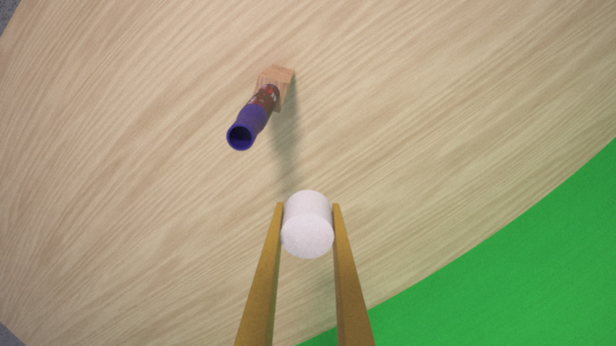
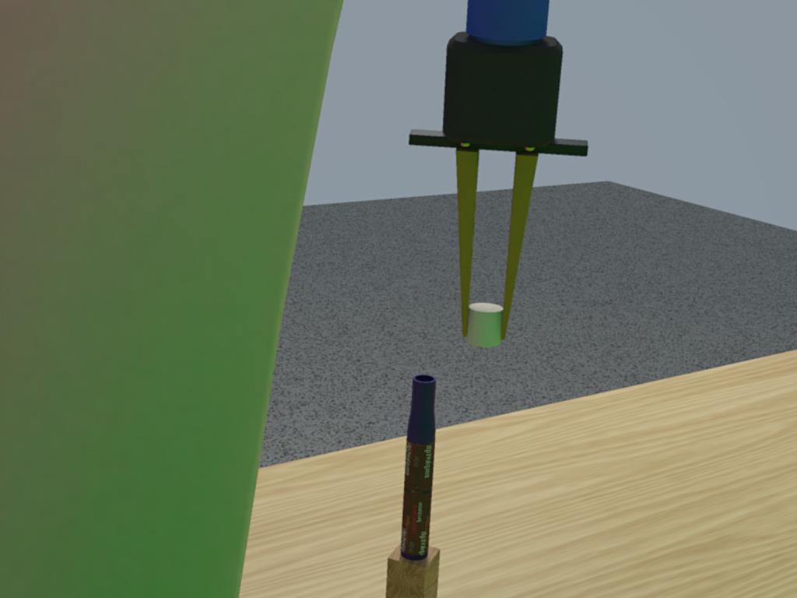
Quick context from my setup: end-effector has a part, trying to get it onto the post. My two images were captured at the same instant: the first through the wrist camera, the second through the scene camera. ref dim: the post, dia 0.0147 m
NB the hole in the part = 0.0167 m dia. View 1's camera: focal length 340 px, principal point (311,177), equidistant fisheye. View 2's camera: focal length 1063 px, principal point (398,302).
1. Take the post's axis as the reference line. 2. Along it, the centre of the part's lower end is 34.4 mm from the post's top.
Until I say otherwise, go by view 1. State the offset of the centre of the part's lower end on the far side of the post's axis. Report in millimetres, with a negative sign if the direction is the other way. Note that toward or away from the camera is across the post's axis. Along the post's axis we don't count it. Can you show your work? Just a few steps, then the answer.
View 1: leading end at (308,210), post at (240,137)
View 2: leading end at (483,342), post at (424,378)
Let g be the gap along the axis, d the offset away from view 1's camera, and s the offset to the right in view 1
s ≈ 39.5 mm
In view 1 it looks 10.5 mm out along the axis: 0.36 g + 0.88 d - 0.3 s = 10.5
In view 2 it looks 23.3 mm out along the axis: 0.93 g - 0.34 d - 0.12 s = 23.3
Solving: g = 34.3 mm, d = 11.4 mm
So: 11.4

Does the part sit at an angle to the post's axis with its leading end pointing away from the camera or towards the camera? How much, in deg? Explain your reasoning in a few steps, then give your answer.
If it were straight, the part would be seen about 30° from end-on
It's seen about 28° from end-on
Its rear end leans 30 - 28 = 2° towards the camera, so its leading end points away from the camera
So: Away, 2°
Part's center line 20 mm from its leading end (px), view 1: (307,235)
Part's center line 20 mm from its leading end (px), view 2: (485,309)
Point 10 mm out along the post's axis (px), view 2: (425,363)
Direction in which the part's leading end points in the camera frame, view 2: [-0.05, 0.96, 0.26]
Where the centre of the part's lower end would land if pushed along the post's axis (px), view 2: (479,396)
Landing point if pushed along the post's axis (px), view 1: (308,178)

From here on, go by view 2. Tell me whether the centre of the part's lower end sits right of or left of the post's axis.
Right

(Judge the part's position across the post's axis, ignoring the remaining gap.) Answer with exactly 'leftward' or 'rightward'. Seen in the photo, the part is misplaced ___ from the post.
rightward
